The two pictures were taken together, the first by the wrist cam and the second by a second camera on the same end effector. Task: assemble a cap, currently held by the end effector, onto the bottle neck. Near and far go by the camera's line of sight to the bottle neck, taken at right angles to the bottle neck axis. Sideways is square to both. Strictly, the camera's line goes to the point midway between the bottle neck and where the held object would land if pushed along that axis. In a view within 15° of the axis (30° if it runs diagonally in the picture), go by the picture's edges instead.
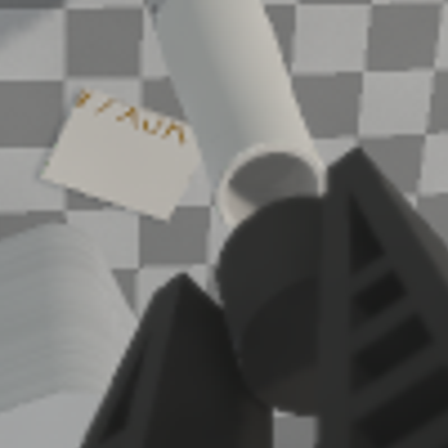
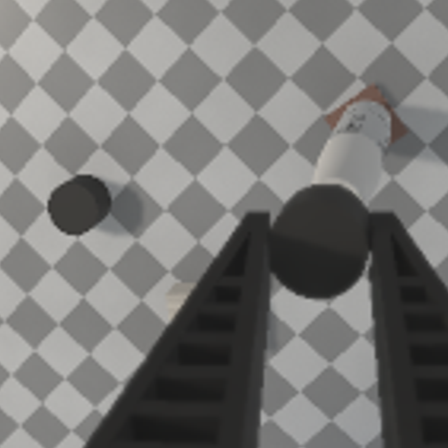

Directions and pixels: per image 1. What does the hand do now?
It's lined up and straight, so guide it straight on.
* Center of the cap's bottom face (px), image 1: x=300, y=265
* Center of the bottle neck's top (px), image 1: x=272, y=193
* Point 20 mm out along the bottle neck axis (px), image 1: x=306, y=285
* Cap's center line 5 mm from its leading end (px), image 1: x=309, y=290
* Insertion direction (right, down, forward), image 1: [-0.21, -0.38, 0.90]
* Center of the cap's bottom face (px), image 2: x=325, y=229
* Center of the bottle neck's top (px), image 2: x=333, y=209
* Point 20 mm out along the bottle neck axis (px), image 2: x=323, y=234
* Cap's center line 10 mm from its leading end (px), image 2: x=319, y=243
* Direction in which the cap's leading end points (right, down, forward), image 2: [0.11, -0.16, 0.98]
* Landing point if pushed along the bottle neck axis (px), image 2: x=333, y=209
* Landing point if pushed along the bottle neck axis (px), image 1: x=272, y=192
